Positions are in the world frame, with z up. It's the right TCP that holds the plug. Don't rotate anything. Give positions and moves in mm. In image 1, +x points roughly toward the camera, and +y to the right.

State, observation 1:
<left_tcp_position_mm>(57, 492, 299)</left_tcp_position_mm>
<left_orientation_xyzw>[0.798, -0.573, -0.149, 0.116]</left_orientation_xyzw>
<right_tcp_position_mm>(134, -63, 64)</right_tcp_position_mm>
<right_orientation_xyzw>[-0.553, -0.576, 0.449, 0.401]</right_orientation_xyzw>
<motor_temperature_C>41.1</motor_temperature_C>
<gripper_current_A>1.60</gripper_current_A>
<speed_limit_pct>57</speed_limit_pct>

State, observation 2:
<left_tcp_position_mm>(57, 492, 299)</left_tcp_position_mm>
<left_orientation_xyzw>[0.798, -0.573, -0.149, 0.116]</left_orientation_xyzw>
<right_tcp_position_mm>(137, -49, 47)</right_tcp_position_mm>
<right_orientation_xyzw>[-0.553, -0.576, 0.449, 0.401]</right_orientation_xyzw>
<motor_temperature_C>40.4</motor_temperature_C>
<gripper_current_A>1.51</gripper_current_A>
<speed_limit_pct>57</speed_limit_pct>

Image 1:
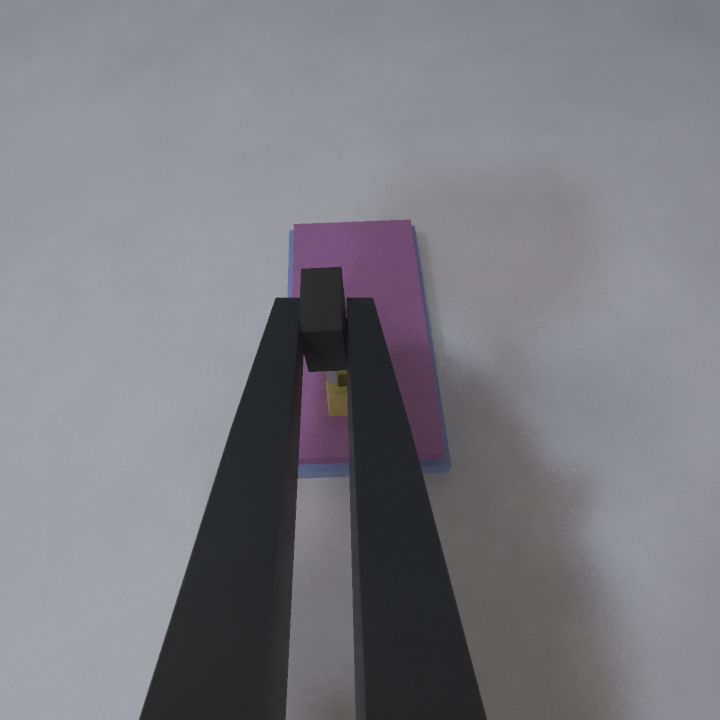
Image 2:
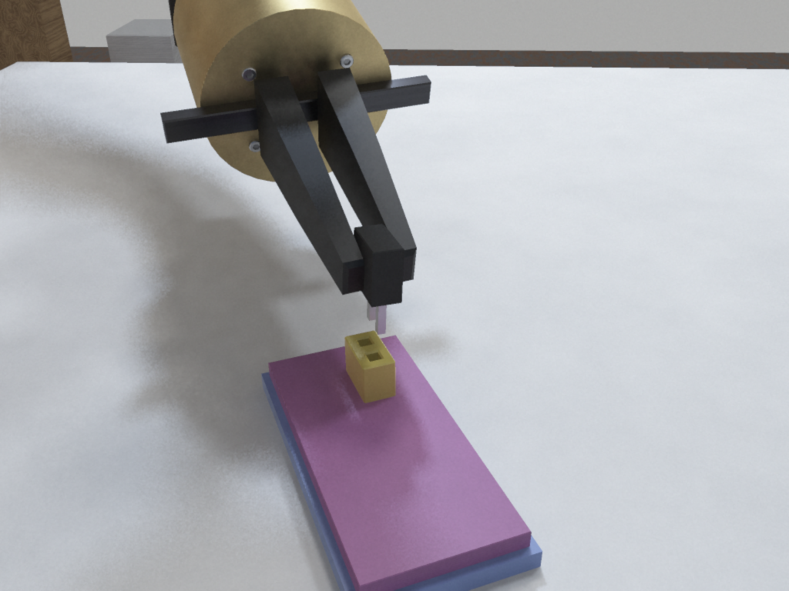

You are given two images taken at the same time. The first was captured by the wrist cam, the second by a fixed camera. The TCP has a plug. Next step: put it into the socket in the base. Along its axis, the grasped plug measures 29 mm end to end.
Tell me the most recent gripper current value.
1.51 A

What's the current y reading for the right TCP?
-49 mm
